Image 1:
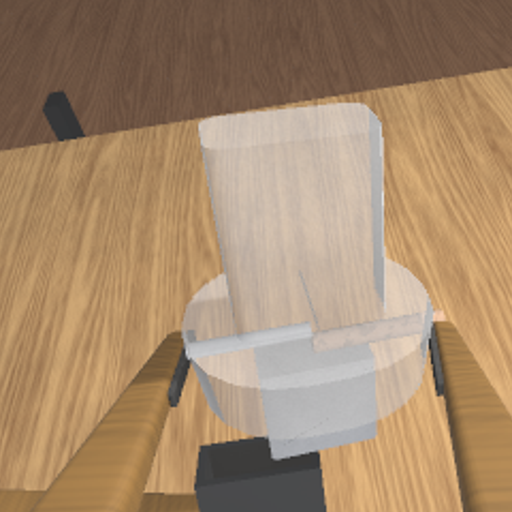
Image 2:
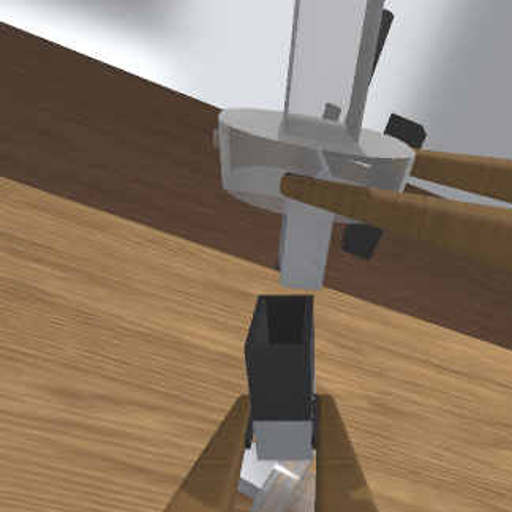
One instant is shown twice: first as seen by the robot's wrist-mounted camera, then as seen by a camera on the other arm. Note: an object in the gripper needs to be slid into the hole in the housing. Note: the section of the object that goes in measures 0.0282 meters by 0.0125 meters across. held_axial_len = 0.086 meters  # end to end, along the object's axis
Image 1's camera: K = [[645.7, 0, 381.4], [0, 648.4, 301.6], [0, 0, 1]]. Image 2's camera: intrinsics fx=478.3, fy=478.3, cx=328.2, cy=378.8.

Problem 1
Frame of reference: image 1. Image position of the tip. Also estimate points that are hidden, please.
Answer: [321, 433]
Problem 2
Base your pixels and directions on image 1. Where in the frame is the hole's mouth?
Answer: [258, 456]
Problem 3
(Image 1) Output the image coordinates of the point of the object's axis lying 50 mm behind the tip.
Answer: [305, 277]
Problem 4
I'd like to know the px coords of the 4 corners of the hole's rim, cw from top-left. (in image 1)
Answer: [207, 449], [308, 434], [311, 463], [204, 480]
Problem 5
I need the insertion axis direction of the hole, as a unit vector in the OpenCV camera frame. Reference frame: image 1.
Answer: [0.06, 0.90, 0.43]
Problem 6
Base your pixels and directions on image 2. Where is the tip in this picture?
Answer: [298, 271]
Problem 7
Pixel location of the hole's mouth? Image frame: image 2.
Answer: [282, 318]
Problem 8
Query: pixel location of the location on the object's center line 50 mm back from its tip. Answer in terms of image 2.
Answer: [323, 94]
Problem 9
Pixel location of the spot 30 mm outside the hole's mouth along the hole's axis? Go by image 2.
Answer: [275, 218]
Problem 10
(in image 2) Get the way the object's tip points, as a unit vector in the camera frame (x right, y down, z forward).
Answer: [-0.17, 0.81, 0.56]
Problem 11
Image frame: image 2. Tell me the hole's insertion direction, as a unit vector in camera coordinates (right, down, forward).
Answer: [0.00, 0.82, 0.58]
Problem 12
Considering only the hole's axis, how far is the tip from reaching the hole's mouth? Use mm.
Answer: 7.7 mm
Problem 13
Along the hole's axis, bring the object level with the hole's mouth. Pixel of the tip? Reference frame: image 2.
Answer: [299, 293]
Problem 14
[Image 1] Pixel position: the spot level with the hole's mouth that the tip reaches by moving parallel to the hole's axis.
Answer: [324, 455]
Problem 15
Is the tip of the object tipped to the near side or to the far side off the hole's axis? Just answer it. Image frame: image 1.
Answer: Far side
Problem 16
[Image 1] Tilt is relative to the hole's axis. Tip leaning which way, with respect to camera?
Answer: Away from the camera.
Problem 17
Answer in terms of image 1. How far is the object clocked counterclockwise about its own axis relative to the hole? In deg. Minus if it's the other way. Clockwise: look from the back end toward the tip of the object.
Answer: 5
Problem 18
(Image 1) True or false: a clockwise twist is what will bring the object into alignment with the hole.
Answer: True
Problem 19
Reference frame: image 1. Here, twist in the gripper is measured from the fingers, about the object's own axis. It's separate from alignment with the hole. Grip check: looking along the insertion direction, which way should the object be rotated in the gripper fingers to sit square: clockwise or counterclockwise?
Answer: Clockwise
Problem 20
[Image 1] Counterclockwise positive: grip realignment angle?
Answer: -13°
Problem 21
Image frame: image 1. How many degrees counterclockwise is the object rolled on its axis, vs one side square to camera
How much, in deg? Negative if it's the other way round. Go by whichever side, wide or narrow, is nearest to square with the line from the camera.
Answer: 7
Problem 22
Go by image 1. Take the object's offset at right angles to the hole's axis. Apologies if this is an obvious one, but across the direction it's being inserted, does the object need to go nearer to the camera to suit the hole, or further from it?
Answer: further
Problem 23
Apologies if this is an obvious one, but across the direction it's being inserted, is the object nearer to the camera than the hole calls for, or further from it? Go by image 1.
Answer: nearer
